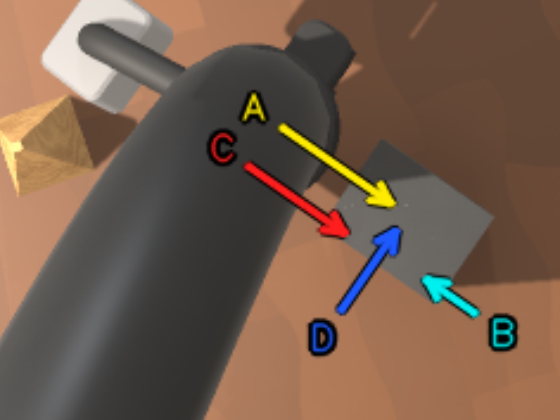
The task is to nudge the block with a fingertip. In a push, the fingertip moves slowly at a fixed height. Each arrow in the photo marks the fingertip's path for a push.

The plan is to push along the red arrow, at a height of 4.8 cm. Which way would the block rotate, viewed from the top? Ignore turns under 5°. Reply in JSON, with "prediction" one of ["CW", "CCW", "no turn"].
{"prediction": "CCW"}
